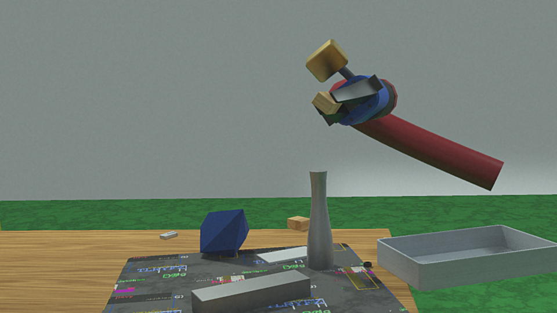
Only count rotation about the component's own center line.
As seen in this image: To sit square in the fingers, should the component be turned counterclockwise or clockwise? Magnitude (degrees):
Clockwise, 19 degrees
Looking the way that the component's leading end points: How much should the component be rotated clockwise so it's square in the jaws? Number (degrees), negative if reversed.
-19
